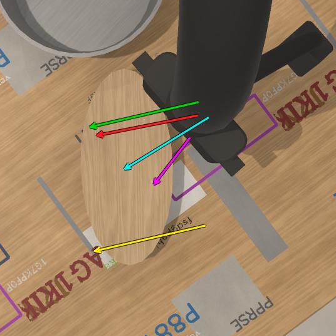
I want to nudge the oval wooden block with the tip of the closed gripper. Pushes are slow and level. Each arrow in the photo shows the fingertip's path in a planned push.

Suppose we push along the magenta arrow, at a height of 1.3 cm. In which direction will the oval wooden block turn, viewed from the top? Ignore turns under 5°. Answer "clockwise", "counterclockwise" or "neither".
clockwise
